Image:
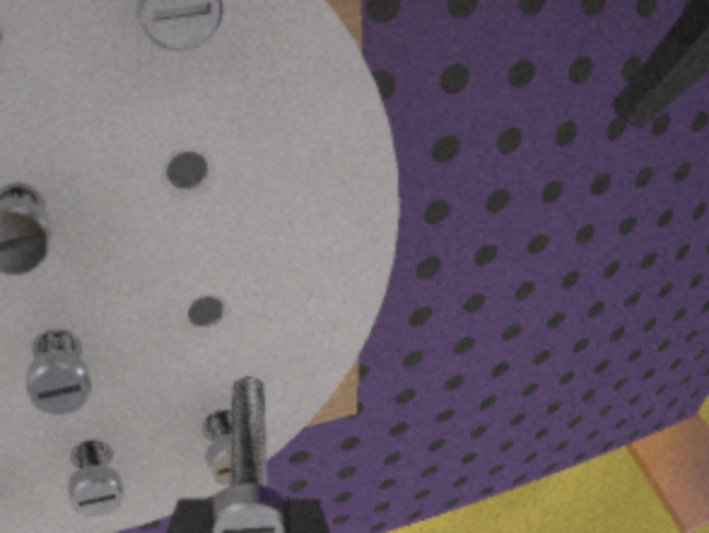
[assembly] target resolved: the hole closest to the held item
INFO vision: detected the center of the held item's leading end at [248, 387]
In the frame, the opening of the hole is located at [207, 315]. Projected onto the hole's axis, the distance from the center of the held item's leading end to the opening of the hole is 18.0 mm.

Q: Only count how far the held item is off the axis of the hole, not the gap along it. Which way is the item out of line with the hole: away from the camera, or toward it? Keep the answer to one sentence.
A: It is out of line away from the camera.

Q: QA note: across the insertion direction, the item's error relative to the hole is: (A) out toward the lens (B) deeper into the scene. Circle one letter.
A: B

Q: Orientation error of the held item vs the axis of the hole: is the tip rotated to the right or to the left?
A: right

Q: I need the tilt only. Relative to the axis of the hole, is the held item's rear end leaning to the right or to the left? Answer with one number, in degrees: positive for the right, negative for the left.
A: -14
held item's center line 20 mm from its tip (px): [248, 446]
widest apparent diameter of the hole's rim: 37 px
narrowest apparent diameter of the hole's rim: 30 px
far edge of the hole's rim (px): [213, 329]
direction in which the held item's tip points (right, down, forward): [0.00, -0.60, 0.80]
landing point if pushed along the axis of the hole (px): [230, 345]
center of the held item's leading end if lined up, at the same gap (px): [223, 357]
